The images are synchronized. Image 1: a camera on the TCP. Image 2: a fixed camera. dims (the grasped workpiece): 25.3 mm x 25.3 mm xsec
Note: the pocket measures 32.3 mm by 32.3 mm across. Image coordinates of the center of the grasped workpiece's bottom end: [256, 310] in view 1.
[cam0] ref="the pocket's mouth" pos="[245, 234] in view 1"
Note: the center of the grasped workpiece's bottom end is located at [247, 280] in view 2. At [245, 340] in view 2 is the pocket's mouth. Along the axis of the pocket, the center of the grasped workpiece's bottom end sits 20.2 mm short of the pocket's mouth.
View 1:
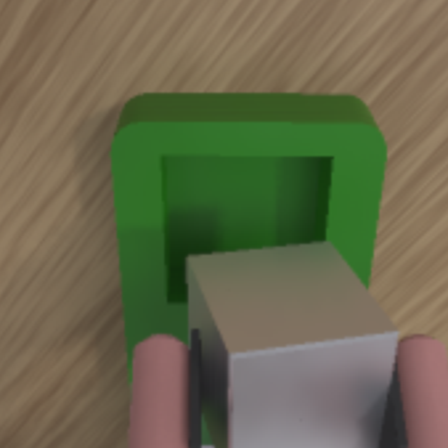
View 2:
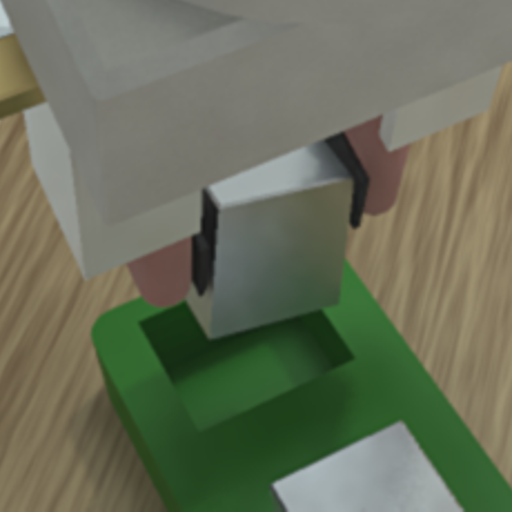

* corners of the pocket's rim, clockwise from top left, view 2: [137, 322], [286, 256], [356, 358], [199, 432]
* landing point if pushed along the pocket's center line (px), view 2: [262, 353]
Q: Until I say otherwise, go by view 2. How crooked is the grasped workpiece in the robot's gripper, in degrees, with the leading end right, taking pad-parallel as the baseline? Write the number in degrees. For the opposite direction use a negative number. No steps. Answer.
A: -13
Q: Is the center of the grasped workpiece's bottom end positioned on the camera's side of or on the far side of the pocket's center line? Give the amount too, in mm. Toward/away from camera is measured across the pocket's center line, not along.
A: camera's side, 5 mm
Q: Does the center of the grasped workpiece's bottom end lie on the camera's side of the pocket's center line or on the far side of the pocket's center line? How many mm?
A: camera's side, 5 mm
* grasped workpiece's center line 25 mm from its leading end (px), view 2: [256, 172]
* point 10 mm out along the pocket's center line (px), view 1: [246, 258]
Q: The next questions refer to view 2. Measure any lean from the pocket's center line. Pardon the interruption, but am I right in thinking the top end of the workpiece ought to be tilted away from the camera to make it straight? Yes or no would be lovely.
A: No
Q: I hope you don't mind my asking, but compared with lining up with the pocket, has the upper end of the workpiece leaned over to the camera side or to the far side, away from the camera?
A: Far side
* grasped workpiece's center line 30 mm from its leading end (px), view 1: [310, 413]
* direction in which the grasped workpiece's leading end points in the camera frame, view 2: [-0.15, 0.85, 0.50]
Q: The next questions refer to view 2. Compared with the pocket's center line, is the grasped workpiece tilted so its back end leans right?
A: yes
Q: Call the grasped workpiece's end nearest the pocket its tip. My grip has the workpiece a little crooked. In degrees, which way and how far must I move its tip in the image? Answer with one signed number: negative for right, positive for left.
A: -12°
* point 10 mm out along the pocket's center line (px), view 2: [237, 304]
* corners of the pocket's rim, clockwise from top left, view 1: [160, 155], [333, 156], [319, 303], [166, 303]
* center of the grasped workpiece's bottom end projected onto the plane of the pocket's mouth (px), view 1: [251, 257]
